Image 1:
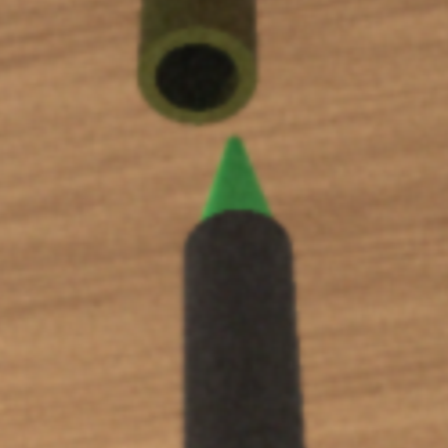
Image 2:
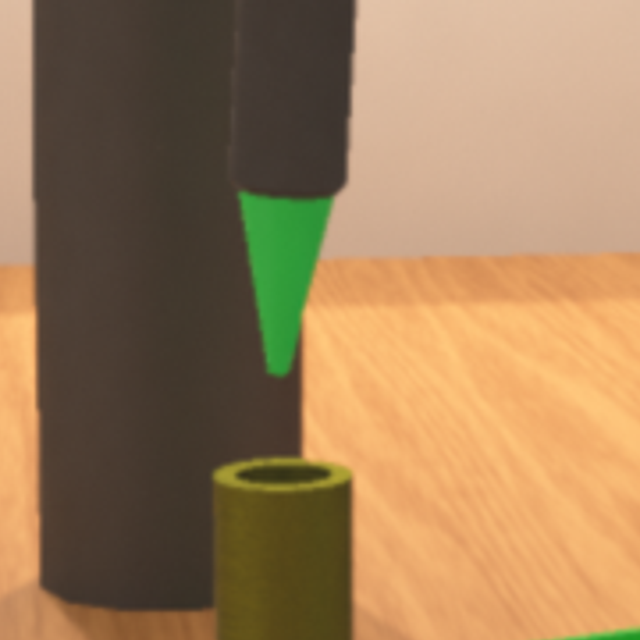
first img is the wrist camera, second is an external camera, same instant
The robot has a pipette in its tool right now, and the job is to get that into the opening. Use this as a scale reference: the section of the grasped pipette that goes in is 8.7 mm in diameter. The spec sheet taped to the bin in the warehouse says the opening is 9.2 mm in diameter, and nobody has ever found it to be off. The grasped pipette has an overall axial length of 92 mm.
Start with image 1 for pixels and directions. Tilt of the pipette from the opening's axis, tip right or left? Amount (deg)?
left, 1°
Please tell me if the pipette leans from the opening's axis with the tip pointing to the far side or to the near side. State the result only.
far side
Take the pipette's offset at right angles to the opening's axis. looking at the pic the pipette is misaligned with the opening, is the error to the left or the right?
to the right
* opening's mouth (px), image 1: (197, 77)
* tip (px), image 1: (234, 142)
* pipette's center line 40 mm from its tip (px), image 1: (243, 411)
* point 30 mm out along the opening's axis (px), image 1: (193, 270)
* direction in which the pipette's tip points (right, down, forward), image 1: [-0.03, -0.72, 0.70]
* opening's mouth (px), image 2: (283, 474)
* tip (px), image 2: (278, 372)
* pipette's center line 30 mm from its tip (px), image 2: (294, 50)
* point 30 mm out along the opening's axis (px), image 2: (280, 159)
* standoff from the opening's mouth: 11 mm
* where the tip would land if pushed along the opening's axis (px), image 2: (279, 483)
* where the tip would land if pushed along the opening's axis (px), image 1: (234, 79)
